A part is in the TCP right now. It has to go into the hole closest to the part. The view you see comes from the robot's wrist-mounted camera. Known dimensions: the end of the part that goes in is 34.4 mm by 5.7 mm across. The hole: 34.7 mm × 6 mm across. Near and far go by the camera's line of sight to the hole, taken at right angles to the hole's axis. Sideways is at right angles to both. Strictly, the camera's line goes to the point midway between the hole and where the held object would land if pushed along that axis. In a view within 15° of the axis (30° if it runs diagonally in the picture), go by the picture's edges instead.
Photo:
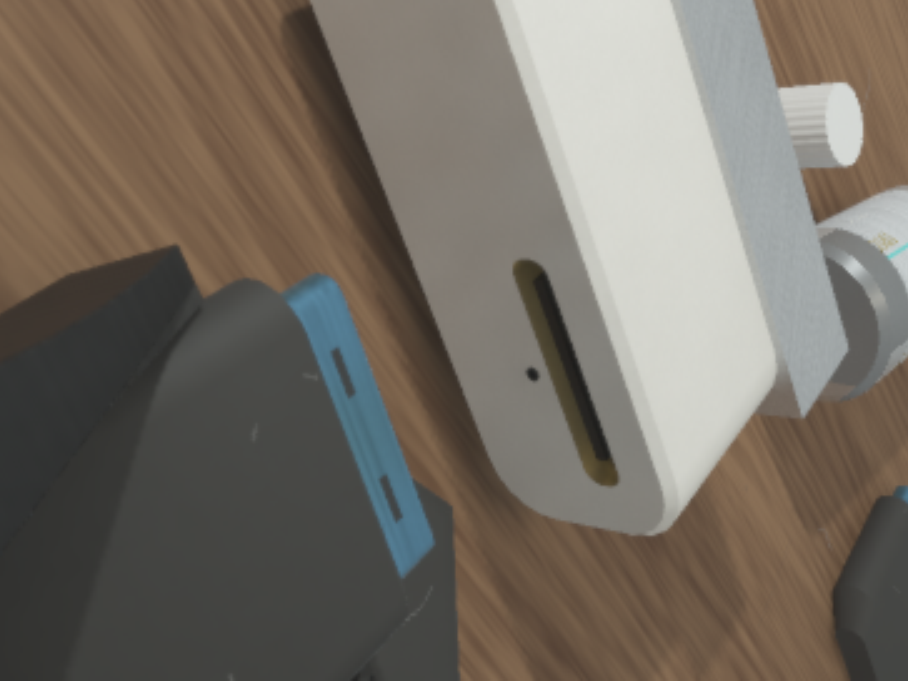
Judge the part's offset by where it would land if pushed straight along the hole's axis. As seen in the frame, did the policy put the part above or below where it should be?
Above
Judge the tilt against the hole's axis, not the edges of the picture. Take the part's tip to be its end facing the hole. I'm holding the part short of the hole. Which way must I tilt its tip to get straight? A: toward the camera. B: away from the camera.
A
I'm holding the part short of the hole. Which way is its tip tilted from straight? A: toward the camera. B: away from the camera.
B
